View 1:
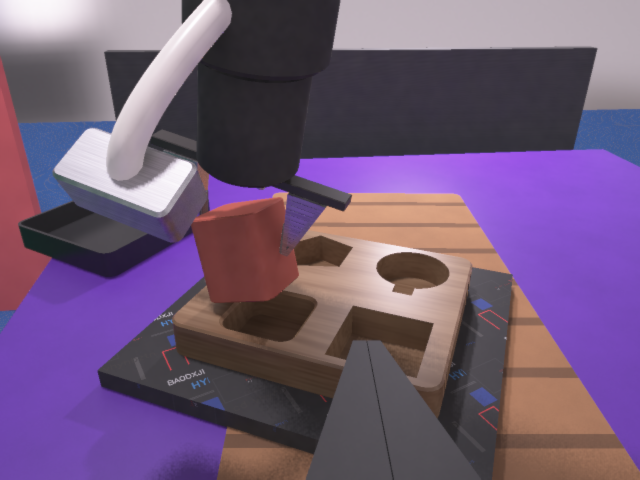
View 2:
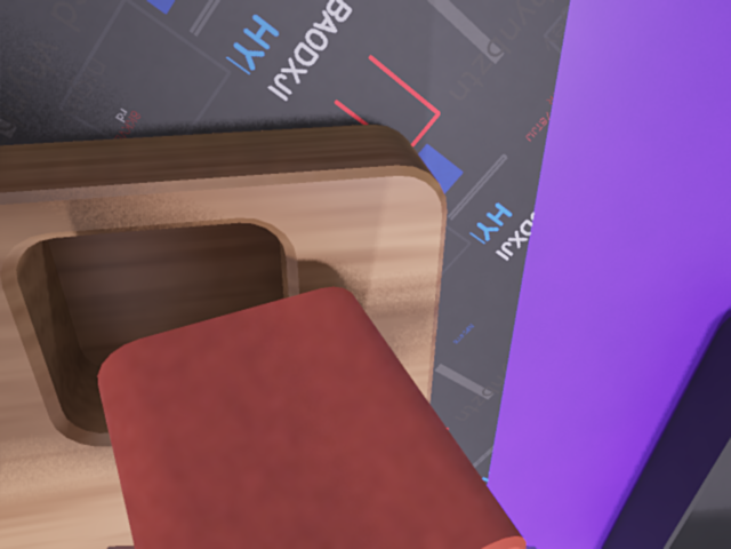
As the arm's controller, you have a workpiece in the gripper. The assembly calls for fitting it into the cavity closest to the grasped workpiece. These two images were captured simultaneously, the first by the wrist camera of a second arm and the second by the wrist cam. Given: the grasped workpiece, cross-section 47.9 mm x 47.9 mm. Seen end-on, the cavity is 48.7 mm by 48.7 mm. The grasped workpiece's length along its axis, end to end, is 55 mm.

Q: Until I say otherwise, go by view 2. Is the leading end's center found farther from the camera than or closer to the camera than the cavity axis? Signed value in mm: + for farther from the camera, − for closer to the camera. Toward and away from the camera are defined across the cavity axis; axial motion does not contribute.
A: 6.3
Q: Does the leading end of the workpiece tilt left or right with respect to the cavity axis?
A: Left
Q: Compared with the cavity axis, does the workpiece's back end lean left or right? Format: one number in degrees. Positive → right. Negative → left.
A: 16
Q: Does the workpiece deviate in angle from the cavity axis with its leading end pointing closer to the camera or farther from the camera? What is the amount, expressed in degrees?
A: 6° closer
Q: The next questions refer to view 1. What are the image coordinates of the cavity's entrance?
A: (269, 311)
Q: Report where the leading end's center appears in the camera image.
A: (256, 288)
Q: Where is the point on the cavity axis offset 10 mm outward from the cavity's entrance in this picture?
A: (269, 298)
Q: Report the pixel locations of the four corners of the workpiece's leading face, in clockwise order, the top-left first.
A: (208, 303), (244, 277), (301, 274), (270, 301)
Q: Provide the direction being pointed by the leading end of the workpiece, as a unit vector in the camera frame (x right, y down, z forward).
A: [0.19, 0.95, 0.24]
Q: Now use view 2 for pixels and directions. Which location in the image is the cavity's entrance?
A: (169, 342)
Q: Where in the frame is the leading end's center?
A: (243, 397)
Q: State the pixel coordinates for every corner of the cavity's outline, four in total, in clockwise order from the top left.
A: (0, 247), (284, 223), (297, 414), (69, 445)
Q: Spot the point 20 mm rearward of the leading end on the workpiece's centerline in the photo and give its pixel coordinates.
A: (278, 480)
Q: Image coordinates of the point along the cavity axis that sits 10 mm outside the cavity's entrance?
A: (166, 375)
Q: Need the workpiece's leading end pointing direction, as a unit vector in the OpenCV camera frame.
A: [-0.44, -0.59, 0.67]
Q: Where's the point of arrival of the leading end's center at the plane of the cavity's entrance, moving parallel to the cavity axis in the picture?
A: (241, 365)
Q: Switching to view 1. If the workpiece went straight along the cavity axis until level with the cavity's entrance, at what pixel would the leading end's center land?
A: (256, 300)
